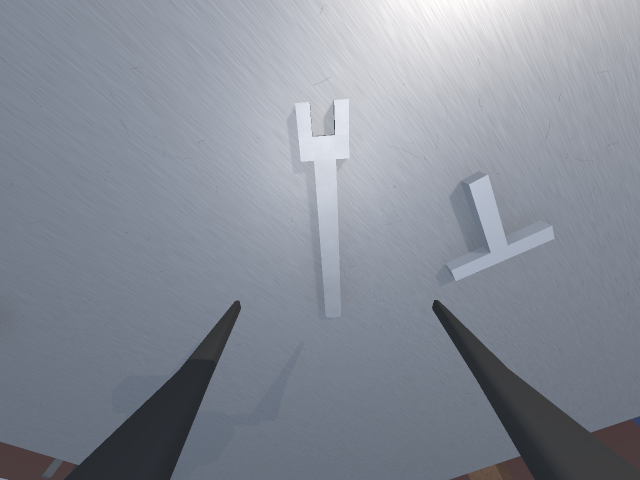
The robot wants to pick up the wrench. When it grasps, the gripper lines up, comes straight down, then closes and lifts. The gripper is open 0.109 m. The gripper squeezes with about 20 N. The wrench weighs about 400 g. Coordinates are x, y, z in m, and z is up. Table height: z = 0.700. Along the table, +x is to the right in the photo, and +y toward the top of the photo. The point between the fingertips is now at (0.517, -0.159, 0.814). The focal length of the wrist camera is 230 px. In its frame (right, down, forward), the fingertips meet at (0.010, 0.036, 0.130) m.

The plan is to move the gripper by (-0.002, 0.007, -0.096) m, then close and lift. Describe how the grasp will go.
The fingers miss it, and close on air.

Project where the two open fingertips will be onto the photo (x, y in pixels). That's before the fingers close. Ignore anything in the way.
(269, 225) and (387, 225)

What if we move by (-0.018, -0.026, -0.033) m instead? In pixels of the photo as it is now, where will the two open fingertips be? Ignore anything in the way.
(235, 300) and (382, 299)

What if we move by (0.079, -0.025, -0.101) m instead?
(353, 252) and (461, 252)
